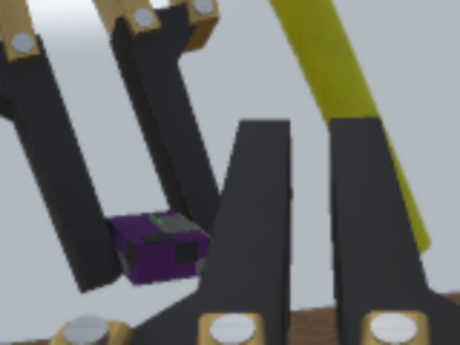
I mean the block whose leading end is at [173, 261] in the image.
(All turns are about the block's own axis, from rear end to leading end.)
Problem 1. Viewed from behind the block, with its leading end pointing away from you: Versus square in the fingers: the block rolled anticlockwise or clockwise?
anticlockwise
